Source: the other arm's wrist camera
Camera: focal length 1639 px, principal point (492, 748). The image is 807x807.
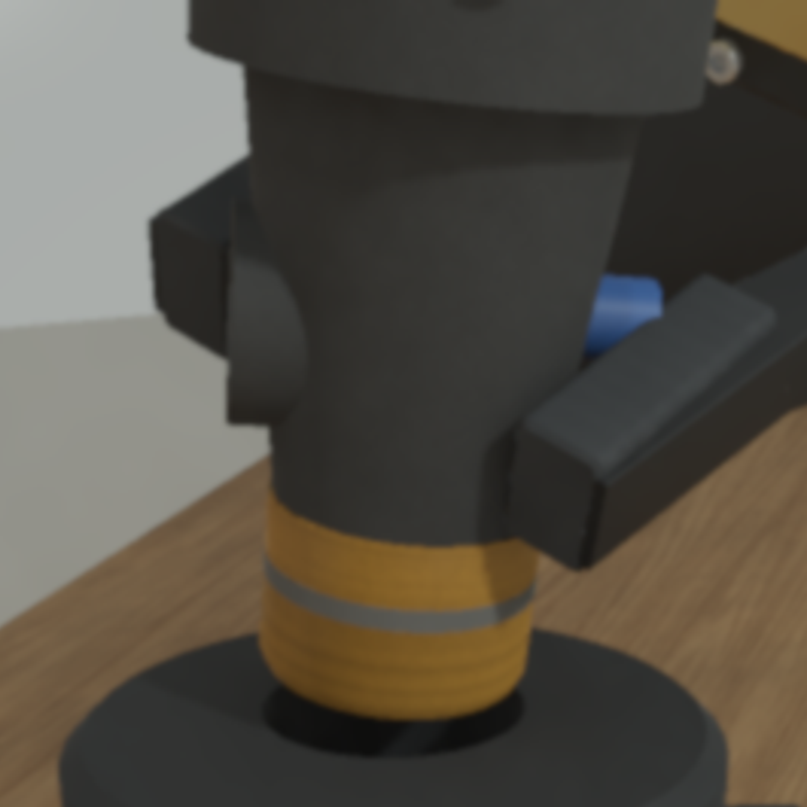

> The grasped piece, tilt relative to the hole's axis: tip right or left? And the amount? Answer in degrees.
5.9° left
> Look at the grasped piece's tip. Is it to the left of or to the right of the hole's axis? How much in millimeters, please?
0.0 mm
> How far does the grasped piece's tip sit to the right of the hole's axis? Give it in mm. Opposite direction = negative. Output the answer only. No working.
0.0
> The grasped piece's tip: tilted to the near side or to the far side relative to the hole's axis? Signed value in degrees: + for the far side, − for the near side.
5.6
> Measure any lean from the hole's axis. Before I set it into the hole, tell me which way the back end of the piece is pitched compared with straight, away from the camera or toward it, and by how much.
Toward the camera by 5.6°
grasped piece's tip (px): (392, 659)
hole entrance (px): (393, 705)
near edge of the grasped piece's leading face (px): (392, 718)
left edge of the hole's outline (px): (261, 708)
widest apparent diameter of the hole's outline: 263 px
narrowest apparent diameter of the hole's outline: 98 px
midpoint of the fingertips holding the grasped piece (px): (361, 390)
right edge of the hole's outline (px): (524, 702)
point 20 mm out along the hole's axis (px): (389, 500)
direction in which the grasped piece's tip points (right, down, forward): [-0.11, 0.87, 0.48]
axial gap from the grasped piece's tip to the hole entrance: 4.6 mm
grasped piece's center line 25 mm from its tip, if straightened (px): (386, 394)
